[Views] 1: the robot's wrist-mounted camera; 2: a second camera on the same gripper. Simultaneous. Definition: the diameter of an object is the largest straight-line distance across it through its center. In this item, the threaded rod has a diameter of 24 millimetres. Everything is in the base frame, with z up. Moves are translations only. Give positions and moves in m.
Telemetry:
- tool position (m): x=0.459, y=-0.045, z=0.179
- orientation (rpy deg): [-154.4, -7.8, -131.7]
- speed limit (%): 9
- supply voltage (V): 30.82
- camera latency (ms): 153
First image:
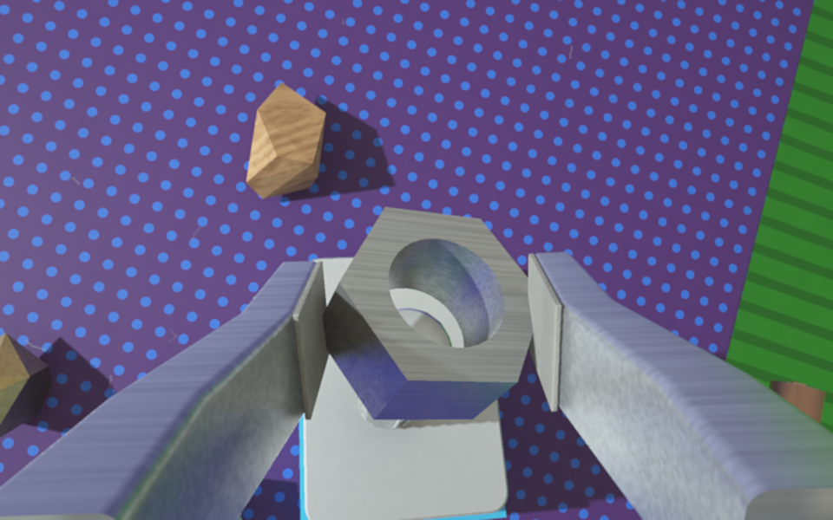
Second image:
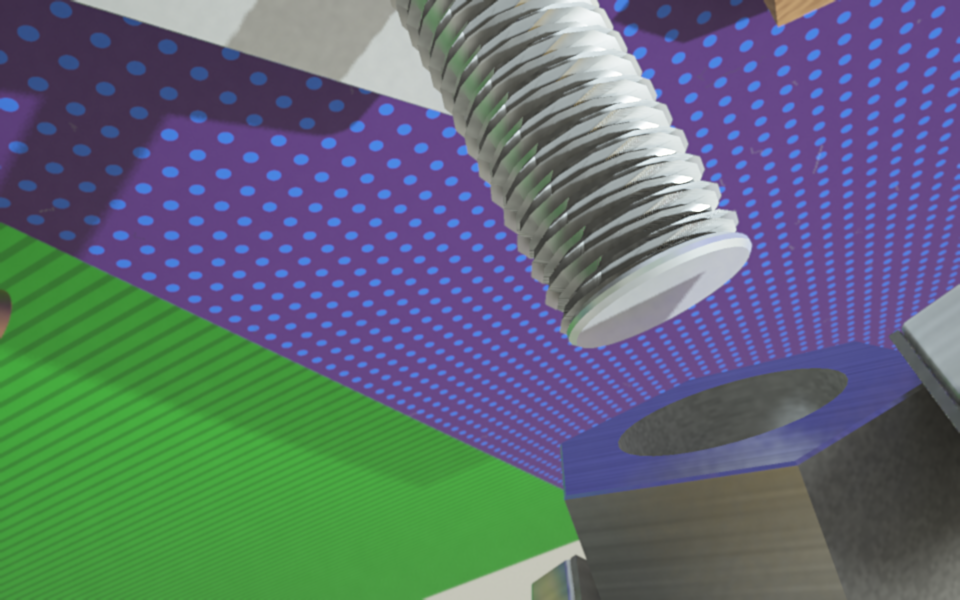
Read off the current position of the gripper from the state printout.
x=0.459, y=-0.045, z=0.179
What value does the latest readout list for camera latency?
153 ms
